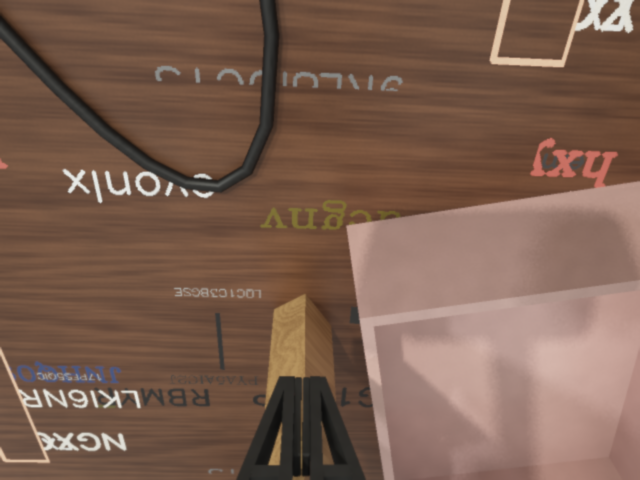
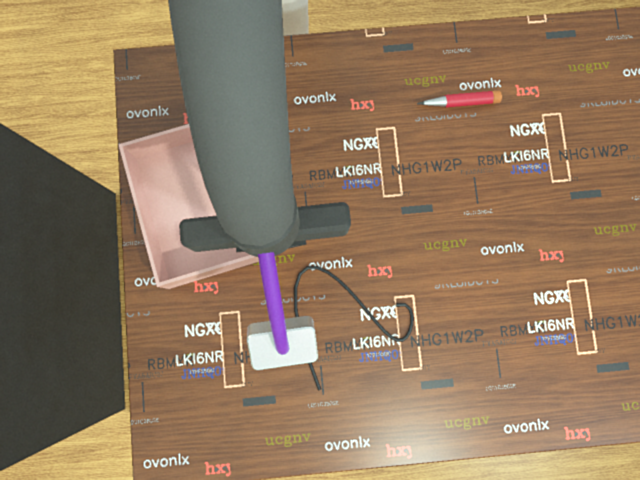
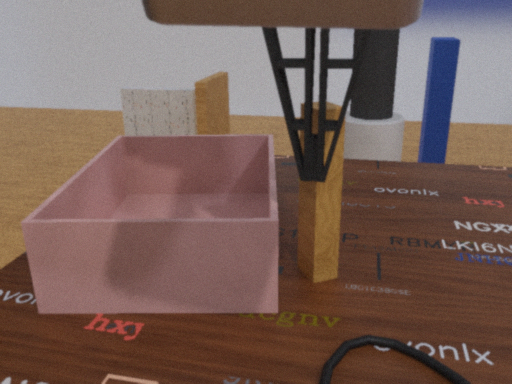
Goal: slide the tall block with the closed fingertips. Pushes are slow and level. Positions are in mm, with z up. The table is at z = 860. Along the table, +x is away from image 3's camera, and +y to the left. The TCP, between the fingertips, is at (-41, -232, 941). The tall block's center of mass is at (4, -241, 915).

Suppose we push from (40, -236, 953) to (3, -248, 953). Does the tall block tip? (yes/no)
yes
